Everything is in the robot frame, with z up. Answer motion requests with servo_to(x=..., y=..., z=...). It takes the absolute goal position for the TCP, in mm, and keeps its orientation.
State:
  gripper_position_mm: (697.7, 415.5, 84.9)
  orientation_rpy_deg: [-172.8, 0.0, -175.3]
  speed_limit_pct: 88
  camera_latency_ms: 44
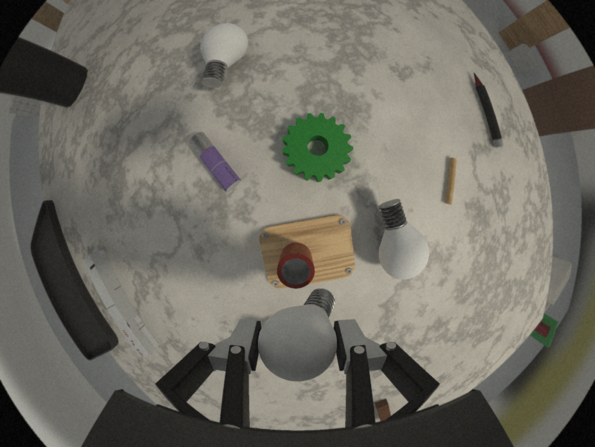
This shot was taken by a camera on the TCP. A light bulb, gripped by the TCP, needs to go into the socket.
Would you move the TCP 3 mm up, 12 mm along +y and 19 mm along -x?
servo_to(x=678.7, y=427.5, z=87.9)
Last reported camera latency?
44 ms
